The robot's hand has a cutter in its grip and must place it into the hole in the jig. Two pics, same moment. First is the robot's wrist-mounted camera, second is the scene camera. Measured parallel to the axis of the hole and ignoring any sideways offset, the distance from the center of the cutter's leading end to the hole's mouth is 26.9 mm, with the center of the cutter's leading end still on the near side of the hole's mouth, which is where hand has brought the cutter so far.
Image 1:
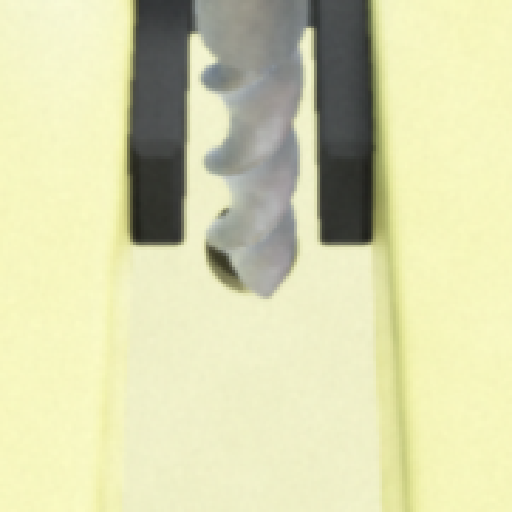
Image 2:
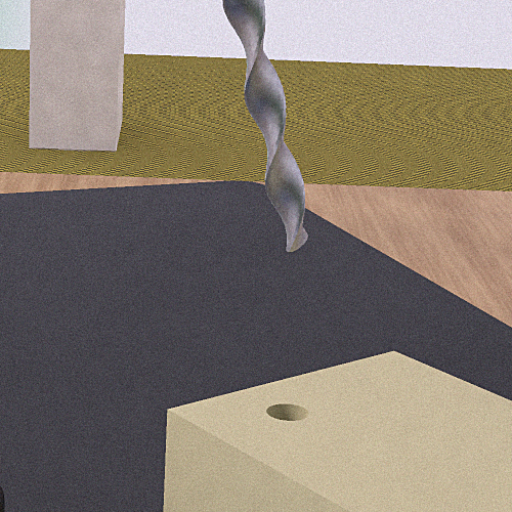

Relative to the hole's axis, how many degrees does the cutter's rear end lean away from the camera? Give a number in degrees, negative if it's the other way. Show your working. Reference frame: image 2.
If it were straight, the cutter would be seen about 74° from end-on
It's seen about 62° from end-on
Its rear end leans 74 - 62 = 12° toward the camera, so its leading end points away from the camera
Final answer: -12

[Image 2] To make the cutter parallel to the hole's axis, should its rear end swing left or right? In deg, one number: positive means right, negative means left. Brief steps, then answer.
Leading end at (297, 242)
30 mm back along its center line: (254, 52)
If it were straight, that would be at (310, 35)
The difference has a component of 54.2 px left
At about 7.29 px/mm, that's 54.2 / 7.29 = 7.4 mm
Its rear end leans asin(7.4 / 30) = 14° that way, so its leading end points right
Final answer: 14

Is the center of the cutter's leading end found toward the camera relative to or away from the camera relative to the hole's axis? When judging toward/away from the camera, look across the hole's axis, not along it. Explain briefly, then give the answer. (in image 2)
Leading end at (297, 242), hole at (287, 412)
Gap along the axis ≈ 26.9 mm
Pushed straight in, it lands at (286, 413)
Its miss has a component of 1.6 px toward the camera
Scale that way ≈ 2.57 px/mm
Offset = 1.6 / 2.57 = 0.6 mm
Final answer: Toward
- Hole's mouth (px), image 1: (251, 247)
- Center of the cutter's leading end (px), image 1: (251, 258)
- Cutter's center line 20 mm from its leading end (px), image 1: (251, 154)
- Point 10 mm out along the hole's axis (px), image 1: (253, 254)
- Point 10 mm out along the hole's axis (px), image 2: (291, 350)
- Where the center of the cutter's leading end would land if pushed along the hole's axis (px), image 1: (247, 238)

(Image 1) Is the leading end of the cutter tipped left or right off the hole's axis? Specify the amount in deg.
1° right

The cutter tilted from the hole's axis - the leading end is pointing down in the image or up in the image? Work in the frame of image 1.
Down
